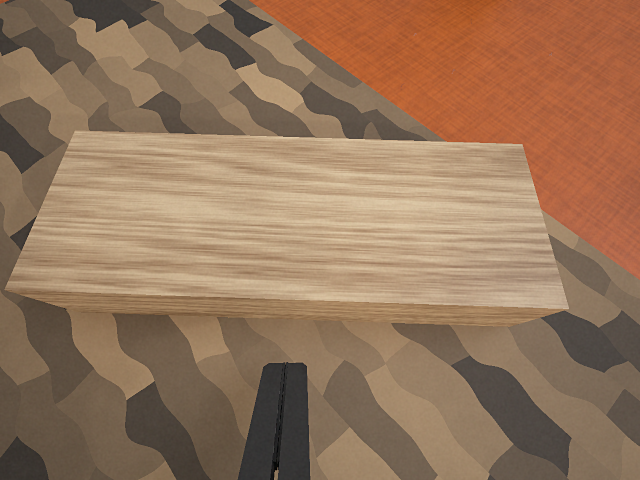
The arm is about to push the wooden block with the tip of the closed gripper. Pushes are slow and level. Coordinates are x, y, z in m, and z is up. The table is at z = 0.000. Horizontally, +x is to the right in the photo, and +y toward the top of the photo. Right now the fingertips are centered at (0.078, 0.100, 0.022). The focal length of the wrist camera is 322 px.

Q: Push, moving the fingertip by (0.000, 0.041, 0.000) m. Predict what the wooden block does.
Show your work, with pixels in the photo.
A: The push goes from (285, 366) to (290, 248).
In the photo, it goes mostly up.
The center of mass is at (295, 229). Projected to the push's height, it's at (294, 223).
The push's line passes through the center of mass.
Pushing up, through the center of mass, slides it with almost no turn.
Answer: It slides along with almost no turn.

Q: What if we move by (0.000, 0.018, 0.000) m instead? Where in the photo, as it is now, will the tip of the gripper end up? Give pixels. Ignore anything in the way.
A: (288, 311)

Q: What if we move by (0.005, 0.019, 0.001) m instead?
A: (302, 305)
